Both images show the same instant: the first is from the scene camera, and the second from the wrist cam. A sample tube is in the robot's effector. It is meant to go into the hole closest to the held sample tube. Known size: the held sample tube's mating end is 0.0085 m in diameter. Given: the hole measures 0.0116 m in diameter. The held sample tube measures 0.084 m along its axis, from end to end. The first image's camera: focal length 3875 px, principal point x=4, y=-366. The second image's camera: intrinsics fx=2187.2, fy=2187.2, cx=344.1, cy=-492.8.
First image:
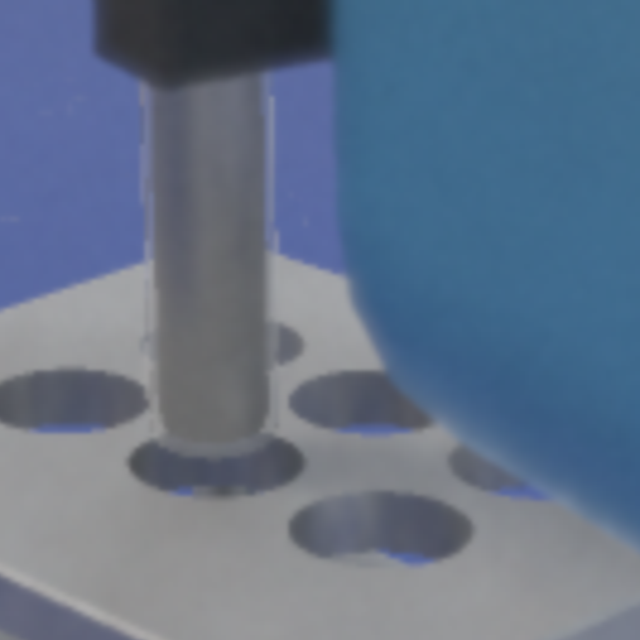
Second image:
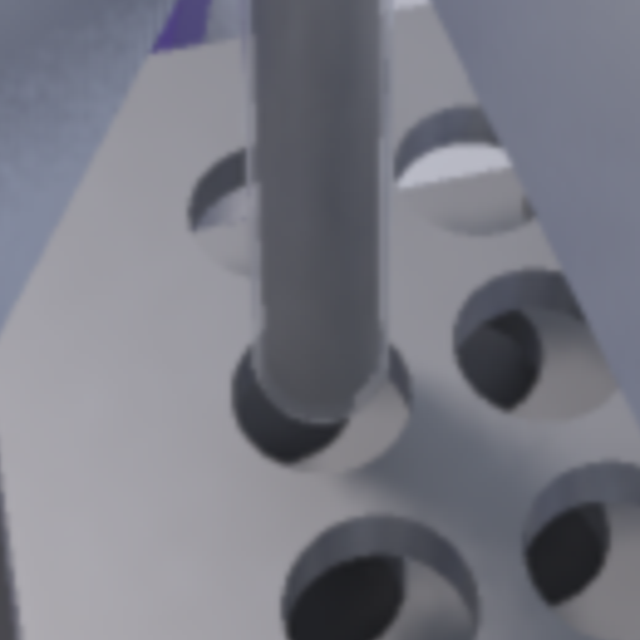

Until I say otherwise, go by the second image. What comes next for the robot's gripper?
It's lined up and straight, so slide it straight in.
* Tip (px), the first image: x=214, y=435
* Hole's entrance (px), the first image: x=216, y=461
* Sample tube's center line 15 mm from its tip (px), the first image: x=209, y=216
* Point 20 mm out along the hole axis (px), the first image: x=211, y=169
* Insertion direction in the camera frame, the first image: [0.03, 0.98, 0.19]
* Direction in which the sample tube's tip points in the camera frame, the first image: [0.03, 0.98, 0.19]
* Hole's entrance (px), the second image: x=321, y=390
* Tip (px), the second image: x=321, y=369
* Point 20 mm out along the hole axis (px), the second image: x=319, y=178
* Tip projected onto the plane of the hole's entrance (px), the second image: x=321, y=386
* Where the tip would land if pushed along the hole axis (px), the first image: x=214, y=460
